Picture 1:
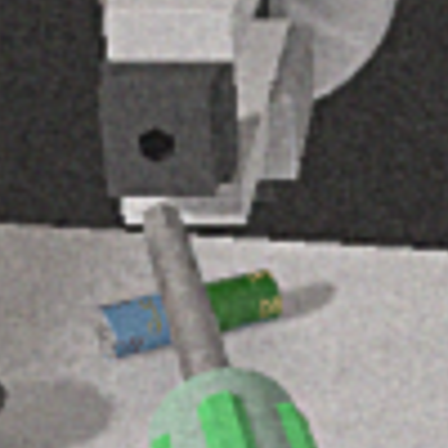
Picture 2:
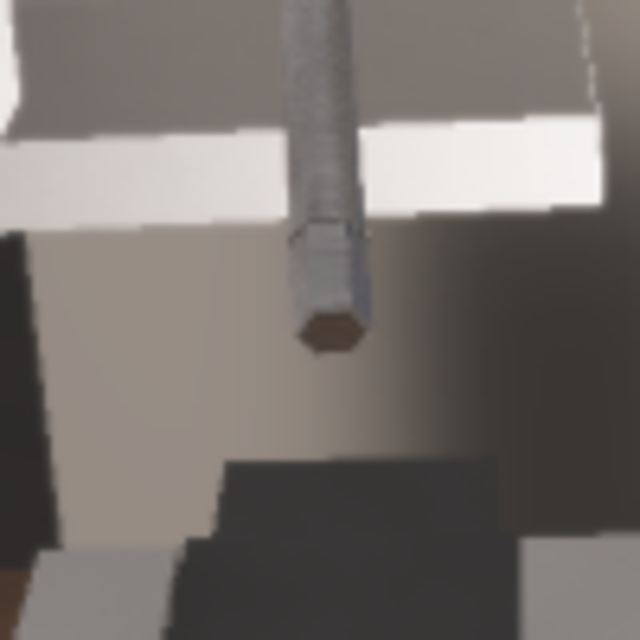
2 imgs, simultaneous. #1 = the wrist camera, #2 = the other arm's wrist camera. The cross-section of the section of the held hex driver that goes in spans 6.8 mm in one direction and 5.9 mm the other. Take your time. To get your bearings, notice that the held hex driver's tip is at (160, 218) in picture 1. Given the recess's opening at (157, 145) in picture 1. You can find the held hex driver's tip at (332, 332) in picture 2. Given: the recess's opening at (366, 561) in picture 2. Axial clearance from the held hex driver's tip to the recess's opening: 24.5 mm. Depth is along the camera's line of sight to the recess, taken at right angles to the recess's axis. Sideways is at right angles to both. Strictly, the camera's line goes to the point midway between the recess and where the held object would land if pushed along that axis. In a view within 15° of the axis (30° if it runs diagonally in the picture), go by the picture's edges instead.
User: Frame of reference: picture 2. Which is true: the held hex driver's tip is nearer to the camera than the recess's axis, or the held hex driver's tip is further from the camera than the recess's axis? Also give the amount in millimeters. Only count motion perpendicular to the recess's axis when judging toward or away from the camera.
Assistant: 3.6 mm nearer

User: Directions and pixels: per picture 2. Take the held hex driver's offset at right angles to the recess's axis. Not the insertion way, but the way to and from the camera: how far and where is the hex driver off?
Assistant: 3.6 mm too close to the camera
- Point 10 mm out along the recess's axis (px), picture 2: (372, 478)

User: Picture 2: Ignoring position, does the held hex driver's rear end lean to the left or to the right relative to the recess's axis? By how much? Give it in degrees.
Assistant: 6.8 deg left

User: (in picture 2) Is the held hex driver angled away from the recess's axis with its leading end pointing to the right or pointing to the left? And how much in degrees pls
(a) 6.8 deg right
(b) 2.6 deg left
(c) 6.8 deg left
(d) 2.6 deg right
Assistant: a
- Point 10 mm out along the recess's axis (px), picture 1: (148, 165)
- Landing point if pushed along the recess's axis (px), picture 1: (182, 166)

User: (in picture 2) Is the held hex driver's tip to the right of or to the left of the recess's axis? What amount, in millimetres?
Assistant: 4.4 mm left

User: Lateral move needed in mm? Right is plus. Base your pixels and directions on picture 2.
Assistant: 4.4 mm

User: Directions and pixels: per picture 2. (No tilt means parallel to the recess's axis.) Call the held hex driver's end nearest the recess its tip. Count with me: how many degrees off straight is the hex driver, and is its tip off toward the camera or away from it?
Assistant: 15.1 degrees, away from the camera.
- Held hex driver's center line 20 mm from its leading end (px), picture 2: (323, 163)
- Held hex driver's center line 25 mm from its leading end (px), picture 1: (182, 292)
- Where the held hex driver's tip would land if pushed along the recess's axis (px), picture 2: (311, 519)
